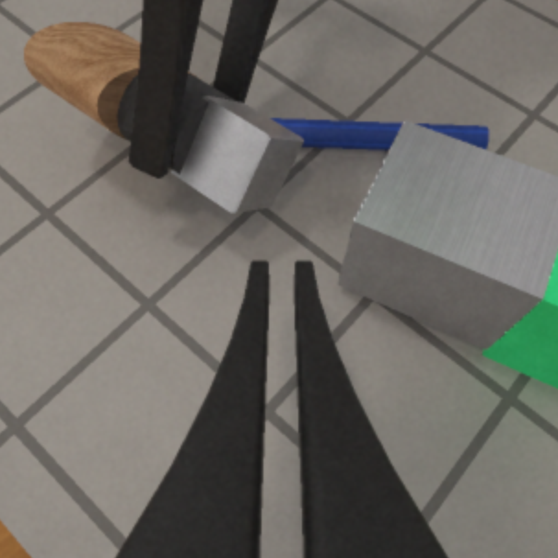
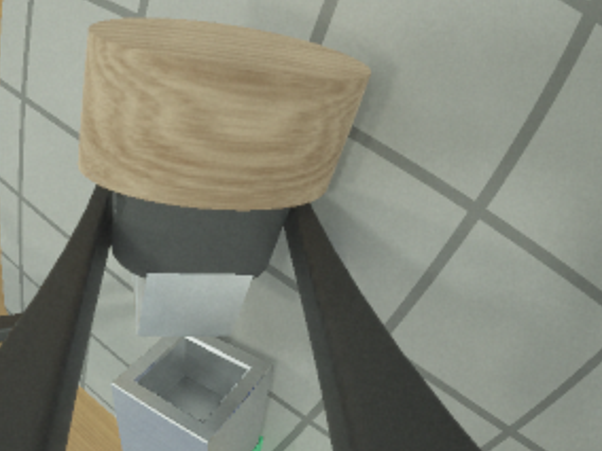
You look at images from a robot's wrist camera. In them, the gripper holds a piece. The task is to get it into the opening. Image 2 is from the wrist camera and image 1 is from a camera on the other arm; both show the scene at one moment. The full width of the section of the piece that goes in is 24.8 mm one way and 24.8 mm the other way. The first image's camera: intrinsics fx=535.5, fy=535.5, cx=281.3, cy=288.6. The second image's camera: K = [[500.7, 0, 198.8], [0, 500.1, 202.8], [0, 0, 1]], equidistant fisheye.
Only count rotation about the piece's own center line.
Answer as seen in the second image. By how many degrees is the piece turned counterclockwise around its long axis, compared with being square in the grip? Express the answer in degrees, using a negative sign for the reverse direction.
9
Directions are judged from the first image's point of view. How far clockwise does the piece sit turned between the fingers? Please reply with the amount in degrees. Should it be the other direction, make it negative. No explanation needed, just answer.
9
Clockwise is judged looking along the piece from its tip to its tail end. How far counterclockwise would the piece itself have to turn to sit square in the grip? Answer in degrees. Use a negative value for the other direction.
9
